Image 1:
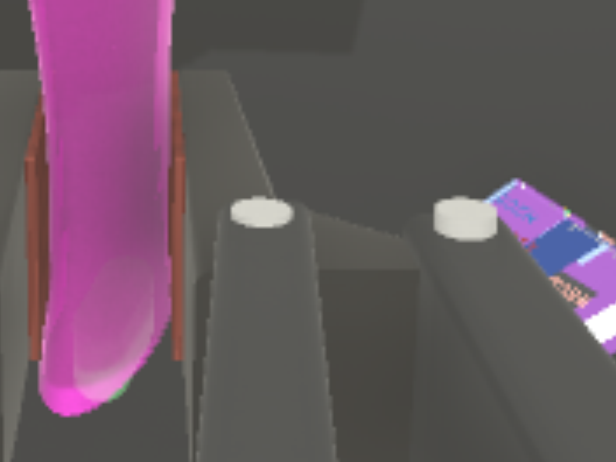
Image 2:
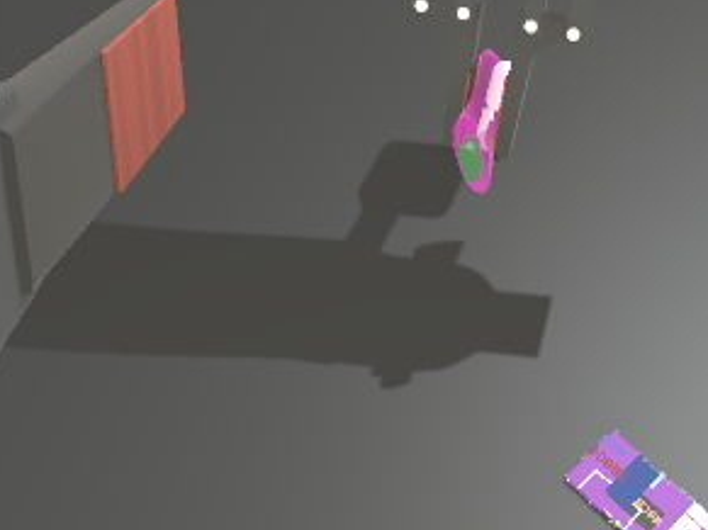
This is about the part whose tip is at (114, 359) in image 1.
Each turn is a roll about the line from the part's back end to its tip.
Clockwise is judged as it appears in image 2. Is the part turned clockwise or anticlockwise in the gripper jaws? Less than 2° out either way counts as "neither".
Anticlockwise
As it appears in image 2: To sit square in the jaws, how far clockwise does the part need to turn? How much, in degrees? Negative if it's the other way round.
+19
